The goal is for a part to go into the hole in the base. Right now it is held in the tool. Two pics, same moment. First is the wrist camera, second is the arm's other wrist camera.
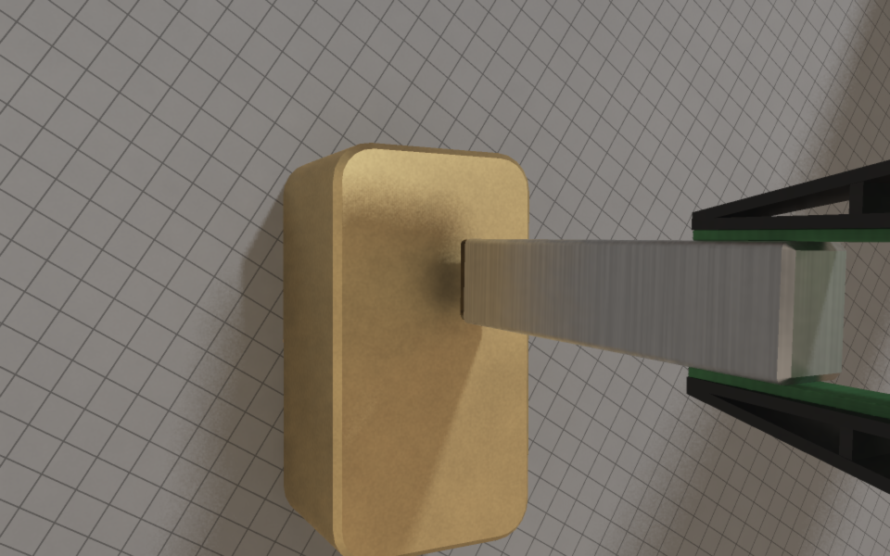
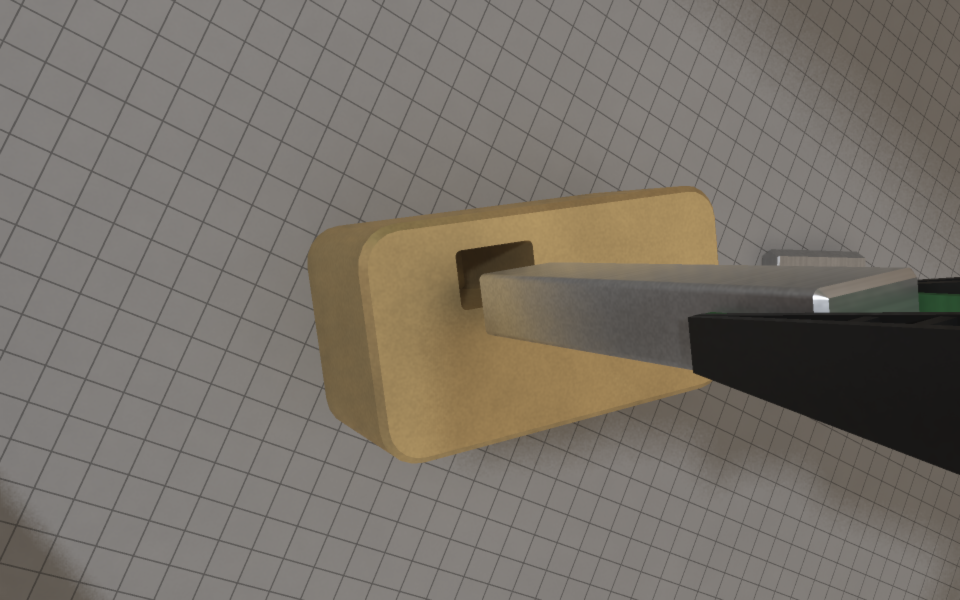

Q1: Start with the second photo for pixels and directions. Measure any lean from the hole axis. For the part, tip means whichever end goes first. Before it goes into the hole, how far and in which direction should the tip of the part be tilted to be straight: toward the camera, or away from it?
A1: 2° away from the camera
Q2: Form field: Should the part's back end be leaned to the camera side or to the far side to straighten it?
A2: The back end should be leaned 2° to the camera side.
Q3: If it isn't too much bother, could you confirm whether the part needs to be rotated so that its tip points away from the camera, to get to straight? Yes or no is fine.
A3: Yes
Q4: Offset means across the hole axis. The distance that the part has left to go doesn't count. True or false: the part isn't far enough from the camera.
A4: False
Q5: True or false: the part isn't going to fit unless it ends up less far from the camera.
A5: True
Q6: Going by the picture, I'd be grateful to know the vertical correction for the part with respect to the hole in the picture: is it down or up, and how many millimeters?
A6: Up, 4.4 mm
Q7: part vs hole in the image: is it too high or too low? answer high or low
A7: low
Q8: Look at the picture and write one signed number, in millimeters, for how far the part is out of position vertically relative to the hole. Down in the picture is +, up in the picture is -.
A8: +4.4 mm
